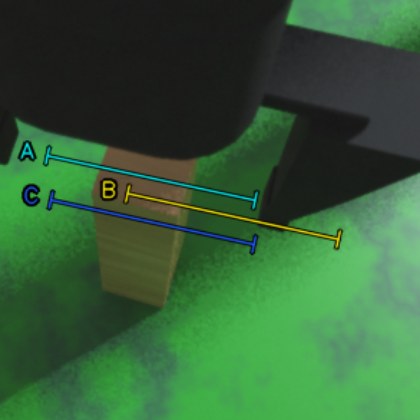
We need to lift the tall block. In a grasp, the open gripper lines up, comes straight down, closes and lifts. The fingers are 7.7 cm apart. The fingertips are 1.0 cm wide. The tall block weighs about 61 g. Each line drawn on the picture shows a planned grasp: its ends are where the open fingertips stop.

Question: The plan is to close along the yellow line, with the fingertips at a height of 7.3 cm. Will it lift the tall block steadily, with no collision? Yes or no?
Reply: No
